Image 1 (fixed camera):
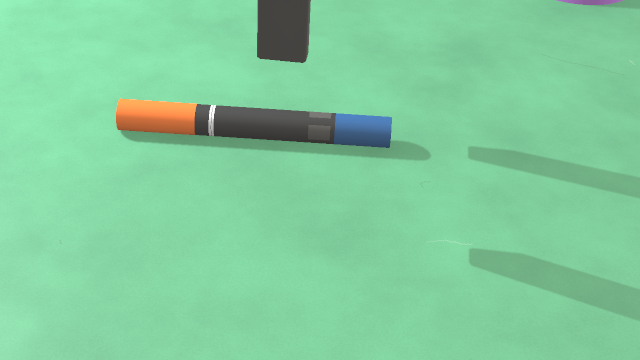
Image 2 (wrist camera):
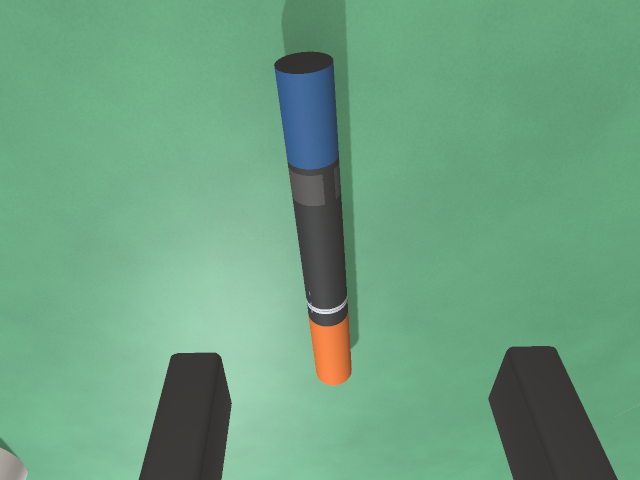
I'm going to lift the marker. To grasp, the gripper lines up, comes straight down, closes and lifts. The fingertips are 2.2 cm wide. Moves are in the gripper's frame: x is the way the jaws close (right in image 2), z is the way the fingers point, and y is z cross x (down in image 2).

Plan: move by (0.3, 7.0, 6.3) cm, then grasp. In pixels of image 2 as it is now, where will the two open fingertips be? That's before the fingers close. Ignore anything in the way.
(275, 345) and (423, 342)

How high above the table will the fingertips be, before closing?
0.9 cm

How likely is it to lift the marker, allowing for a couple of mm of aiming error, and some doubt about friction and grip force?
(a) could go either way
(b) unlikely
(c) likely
a

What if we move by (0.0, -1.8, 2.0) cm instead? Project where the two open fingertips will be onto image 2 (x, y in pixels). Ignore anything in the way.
(228, 263) and (487, 259)

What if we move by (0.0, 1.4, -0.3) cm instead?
(233, 422) and (486, 417)
